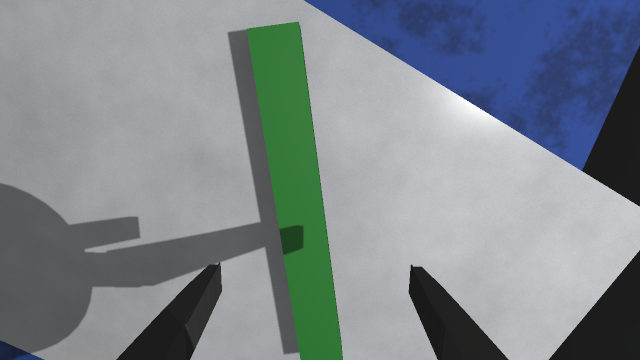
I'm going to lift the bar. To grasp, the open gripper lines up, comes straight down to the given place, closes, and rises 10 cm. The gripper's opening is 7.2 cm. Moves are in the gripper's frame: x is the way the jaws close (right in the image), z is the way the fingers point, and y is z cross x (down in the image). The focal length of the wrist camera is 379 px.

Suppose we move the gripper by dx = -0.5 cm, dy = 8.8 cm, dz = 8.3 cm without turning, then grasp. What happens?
It's held firmly, and lifts cleanly.

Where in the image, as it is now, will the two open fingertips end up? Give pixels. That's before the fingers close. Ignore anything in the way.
(251, 337) and (362, 338)

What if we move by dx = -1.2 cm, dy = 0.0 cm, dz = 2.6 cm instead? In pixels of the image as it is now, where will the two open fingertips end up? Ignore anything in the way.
(208, 248) and (369, 250)

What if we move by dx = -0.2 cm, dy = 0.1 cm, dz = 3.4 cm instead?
(235, 242) and (388, 244)

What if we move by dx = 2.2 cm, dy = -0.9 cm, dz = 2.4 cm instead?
(284, 232) and (448, 234)

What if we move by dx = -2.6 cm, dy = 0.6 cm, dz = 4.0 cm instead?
(188, 248) and (335, 249)
